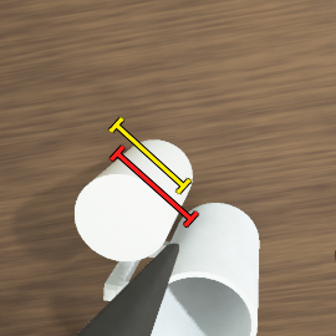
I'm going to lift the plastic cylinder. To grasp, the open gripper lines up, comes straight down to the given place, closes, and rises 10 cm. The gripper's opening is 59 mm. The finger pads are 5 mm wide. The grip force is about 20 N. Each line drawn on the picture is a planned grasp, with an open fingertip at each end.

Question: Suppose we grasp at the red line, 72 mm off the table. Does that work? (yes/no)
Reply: no
